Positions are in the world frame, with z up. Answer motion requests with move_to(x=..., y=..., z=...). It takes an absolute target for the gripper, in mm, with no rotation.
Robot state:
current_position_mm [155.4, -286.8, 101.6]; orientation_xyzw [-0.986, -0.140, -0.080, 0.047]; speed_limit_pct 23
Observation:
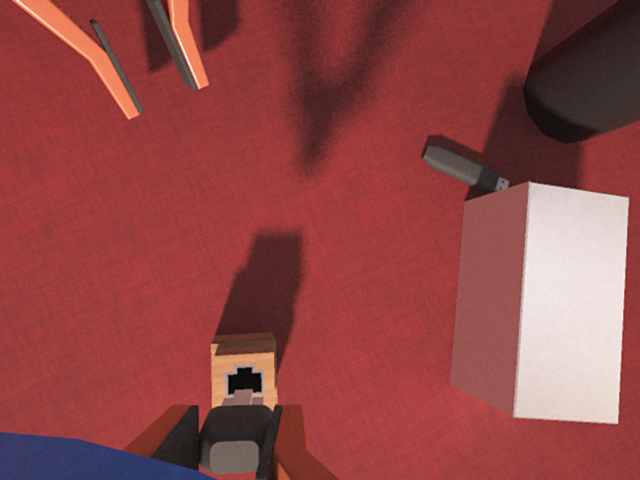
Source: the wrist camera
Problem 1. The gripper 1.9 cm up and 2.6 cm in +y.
move_to(x=155.4, y=-260.8, z=120.6)
